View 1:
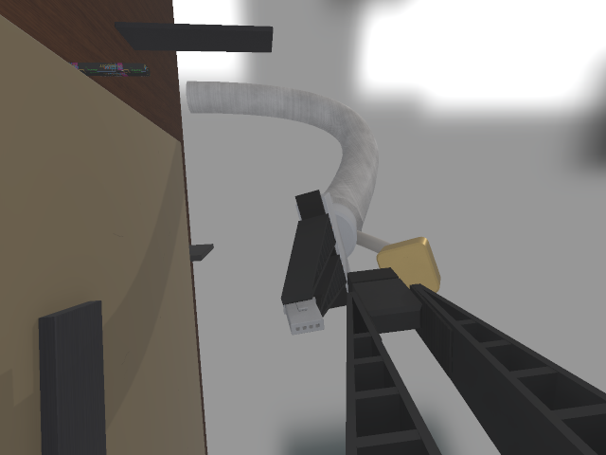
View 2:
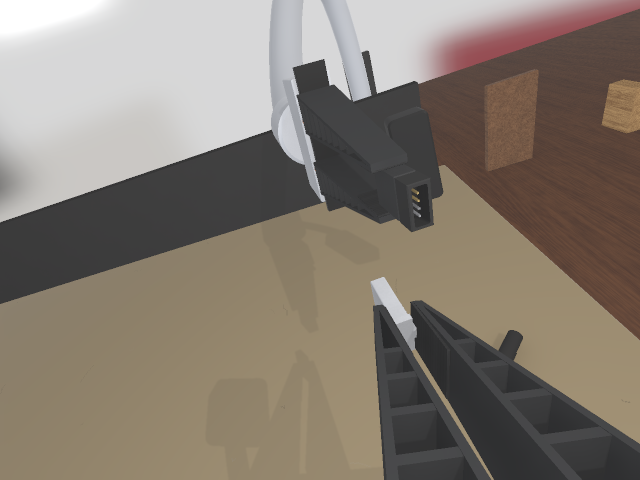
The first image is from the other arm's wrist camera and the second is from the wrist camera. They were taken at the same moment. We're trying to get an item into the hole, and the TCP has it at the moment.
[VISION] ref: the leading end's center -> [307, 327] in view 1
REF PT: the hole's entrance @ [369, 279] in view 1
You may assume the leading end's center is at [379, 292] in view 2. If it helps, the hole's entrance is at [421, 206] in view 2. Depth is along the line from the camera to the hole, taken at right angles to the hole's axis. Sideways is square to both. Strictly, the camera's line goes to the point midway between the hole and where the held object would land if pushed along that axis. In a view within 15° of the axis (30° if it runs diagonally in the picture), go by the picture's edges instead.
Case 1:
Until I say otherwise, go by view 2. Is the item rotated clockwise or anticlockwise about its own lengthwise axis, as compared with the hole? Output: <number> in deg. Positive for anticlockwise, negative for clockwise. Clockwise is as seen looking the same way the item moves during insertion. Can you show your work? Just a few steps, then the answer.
Across its leading end, its midline runs from [372, 295] to [386, 290]
Matched to the hole, that would run from [372, 294] to [386, 290]
So it's rolled about 2° anticlockwise
Answer: +2

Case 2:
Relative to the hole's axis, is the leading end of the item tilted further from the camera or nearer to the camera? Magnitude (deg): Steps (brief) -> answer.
Leading end at [379, 292]
20 mm back along its center line: [403, 333]
If it were straight, that would be at [403, 328]
The difference has a component of 4.7 px further from the camera
At about 2.2 px/mm, that's 4.7 / 2.2 = 2.1 mm
Its tail end leans asin(2.1 / 20) = 6° that way, so its leading end points nearer to the camera
Answer: Nearer, 6°

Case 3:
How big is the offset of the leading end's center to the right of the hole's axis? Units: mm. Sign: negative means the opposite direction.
-32.0

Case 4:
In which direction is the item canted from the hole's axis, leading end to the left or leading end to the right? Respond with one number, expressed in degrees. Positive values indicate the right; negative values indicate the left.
+4

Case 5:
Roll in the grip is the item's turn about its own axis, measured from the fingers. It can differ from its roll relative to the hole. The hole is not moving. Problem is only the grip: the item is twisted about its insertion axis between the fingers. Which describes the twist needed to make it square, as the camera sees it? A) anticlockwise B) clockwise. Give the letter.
B

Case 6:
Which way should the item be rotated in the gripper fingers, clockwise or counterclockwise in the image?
Clockwise

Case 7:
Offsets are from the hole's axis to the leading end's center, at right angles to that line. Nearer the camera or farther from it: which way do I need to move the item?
Nearer the camera.
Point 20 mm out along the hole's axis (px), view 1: [357, 261]
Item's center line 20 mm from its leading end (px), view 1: [299, 306]
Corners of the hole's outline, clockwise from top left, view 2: [411, 188], [427, 183], [430, 223], [415, 228]
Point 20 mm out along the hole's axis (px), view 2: [454, 229]
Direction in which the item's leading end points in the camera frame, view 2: [-0.24, -0.54, 0.80]
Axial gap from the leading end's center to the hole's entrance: 3.3 mm
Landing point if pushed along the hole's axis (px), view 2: [376, 287]
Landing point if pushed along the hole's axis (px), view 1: [308, 331]
